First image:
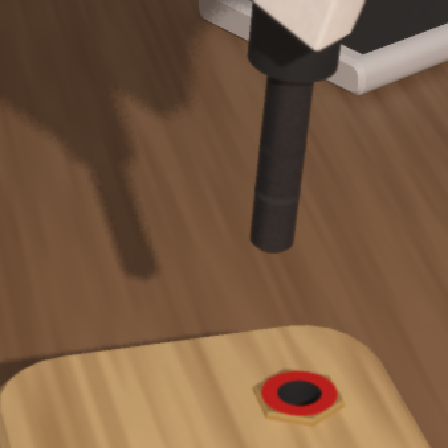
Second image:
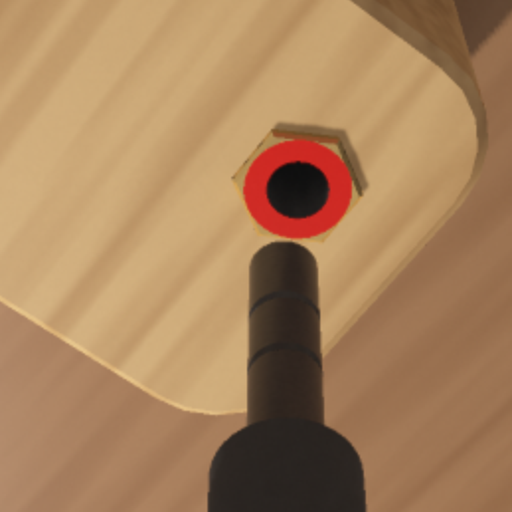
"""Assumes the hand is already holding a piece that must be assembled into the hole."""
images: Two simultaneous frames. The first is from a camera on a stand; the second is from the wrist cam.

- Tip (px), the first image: [271, 244]
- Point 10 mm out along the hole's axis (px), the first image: [301, 339]
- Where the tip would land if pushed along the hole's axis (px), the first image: [267, 387]
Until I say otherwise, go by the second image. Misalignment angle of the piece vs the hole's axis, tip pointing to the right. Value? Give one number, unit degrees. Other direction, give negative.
0
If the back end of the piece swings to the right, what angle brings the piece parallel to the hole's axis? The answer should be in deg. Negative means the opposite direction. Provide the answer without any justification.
0
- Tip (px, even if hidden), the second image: [283, 264]
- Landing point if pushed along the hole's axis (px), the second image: [281, 149]
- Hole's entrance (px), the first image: [299, 393]
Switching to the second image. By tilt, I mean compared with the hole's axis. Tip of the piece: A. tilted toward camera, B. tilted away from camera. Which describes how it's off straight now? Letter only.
A
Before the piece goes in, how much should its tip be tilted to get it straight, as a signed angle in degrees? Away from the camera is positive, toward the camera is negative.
+5°
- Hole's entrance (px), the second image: [297, 190]
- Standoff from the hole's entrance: 25.6 mm
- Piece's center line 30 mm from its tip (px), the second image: [286, 478]
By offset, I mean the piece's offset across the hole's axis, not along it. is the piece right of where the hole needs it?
no
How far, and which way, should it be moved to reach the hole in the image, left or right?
1.6 mm right
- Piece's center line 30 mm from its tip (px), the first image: [292, 60]
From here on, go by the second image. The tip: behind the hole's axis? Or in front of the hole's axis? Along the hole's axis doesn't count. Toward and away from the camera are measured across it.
In front
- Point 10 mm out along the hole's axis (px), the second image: [299, 232]
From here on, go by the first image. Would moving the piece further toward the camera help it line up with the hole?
Yes
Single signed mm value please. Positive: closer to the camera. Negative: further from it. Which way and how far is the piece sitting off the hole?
-1.3
